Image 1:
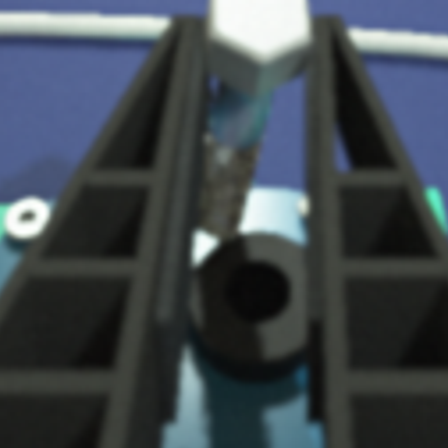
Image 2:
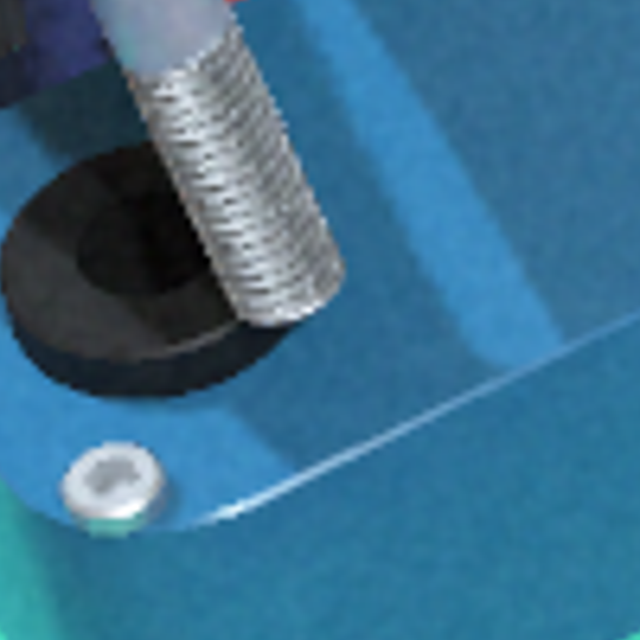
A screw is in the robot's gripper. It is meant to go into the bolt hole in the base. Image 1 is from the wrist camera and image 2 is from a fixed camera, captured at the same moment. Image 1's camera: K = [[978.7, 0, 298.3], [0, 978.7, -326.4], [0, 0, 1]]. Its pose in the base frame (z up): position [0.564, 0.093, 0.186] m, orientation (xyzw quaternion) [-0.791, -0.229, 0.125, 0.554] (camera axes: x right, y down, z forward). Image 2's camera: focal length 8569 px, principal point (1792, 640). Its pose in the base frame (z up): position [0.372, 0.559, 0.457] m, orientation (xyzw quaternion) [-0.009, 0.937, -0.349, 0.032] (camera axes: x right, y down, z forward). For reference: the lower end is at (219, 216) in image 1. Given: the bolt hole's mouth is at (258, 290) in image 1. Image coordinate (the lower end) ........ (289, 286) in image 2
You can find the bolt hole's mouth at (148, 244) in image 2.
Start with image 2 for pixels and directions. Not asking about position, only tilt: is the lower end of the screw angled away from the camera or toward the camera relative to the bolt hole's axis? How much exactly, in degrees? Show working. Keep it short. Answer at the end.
If it were straight, the screw would be seen about 45° from end-on
It's seen about 53° from end-on
Its tail end leans 53 - 45 = 8° away from the camera, so its lower end points toward the camera
Answer: Toward, 8°
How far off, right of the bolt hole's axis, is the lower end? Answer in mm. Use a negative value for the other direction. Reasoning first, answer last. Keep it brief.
Lower end at (289, 286), bolt hole at (148, 244)
Gap along the axis ≈ 1.8 mm
Pushed straight in, it lands at (294, 305)
Its miss has a component of 124.2 px right
Scale that way ≈ 15.56 px/mm
Offset = 124.2 / 15.56 = 8.0 mm
Answer: 8.0
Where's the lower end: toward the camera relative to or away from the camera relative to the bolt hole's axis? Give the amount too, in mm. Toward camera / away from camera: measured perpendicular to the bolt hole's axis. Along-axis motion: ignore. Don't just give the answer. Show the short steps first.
Image 2: lower end at (289, 286), bolt hole at (148, 244)
Image 1: lower end at (219, 216), bolt hole at (258, 290)
Let g be the gap along the axis, d the offset away from image 2's camera, and s the offset to the right in image 2
s ≈ 8.0 mm
In image 2 it looks -5.0 mm out along the axis: 0.71 g + 0.7 d - 0.01 s = -5.0
In image 1 it looks 9.1 mm out along the axis: 0.6 g - 0.79 d + 0.12 s = 9.1
Solving: g = 1.8 mm, d = -8.9 mm
Answer: Toward, 8.9 mm
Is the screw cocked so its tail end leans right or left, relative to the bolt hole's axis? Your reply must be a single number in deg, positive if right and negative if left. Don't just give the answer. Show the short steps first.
Lower end at (289, 286)
20 mm back along its center line: (183, 55)
If it were straight, that would be at (230, 69)
The difference has a component of 41.5 px left
At about 16.06 px/mm, that's 41.5 / 16.06 = 2.6 mm
Its tail end leans asin(2.6 / 20) = 7° that way, so its lower end points right
Answer: -7
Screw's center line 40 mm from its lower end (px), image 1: (255, 35)
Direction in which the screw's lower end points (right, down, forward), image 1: [-0.16, 0.86, 0.49]
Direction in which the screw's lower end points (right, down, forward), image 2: [0.22, 0.70, 0.68]
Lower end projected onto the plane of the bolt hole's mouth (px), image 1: (218, 224)
